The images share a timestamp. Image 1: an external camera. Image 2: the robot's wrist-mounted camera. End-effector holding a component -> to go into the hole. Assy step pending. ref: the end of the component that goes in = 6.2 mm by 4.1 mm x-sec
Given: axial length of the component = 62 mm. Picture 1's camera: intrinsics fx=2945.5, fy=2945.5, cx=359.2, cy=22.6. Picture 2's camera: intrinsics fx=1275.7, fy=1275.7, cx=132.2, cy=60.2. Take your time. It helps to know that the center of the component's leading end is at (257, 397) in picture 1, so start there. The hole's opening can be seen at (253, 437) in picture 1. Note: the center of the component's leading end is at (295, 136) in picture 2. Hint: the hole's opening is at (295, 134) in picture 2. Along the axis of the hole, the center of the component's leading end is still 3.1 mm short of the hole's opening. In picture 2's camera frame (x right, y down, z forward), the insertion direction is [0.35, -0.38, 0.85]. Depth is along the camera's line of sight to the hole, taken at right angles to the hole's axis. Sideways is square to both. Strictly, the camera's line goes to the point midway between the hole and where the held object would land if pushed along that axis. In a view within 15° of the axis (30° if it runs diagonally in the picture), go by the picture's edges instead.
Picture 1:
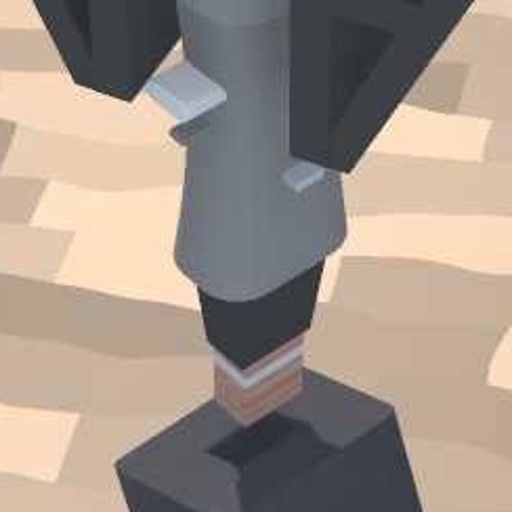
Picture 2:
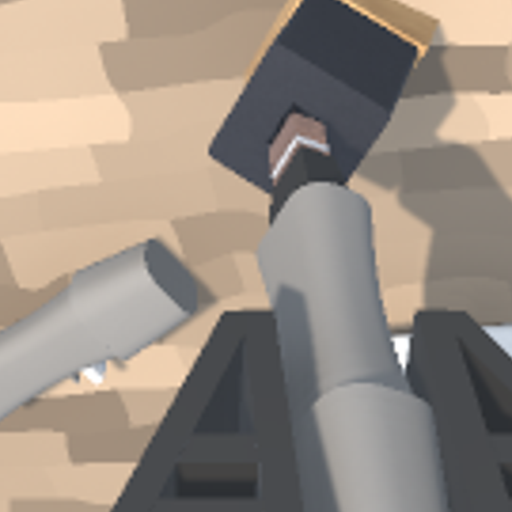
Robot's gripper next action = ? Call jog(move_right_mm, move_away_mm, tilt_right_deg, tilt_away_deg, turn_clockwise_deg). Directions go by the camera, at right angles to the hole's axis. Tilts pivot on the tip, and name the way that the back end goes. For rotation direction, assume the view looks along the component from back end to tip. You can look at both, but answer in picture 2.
jog(0.0, 1.6, -22, 0, 1)

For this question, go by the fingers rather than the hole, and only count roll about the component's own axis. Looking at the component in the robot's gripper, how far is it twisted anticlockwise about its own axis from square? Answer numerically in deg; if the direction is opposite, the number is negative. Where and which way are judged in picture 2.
-24
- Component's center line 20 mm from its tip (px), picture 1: (260, 225)
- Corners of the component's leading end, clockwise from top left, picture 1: (213, 401), (270, 365), (302, 392), (245, 429)
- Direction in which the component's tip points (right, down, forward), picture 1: [-0.03, 0.76, 0.65]
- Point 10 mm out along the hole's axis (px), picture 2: (274, 171)
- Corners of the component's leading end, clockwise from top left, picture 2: (292, 110), (322, 122), (298, 160), (268, 149)
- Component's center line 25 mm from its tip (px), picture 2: (321, 276)
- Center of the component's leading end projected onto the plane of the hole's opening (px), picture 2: (301, 125)
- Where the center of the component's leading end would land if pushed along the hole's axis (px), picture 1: (267, 427)
